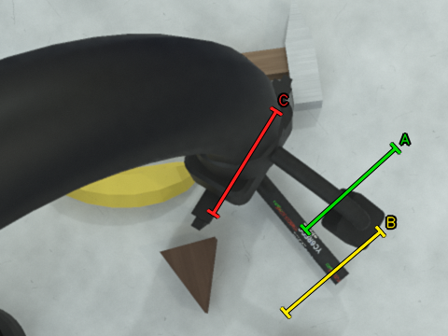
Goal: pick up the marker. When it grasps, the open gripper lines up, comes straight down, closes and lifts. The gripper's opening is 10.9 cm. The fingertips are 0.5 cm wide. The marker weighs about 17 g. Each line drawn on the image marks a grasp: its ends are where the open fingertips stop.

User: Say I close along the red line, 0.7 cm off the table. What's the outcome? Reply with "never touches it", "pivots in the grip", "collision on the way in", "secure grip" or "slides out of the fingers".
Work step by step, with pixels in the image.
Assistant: Open fingertips: (213, 213) and (276, 111)
Way in: clear.
The fingers overlap it by 0.9 cm from their tips.
Width at the pads: 1.7 cm
Once gripped, the pads press on it about 10° from head-on.
Weight: about 17 g
Center of mass: (291, 218), 6.5 cm horizontally from the middle of where it's gripped
The pads can hold that.
Answer: secure grip
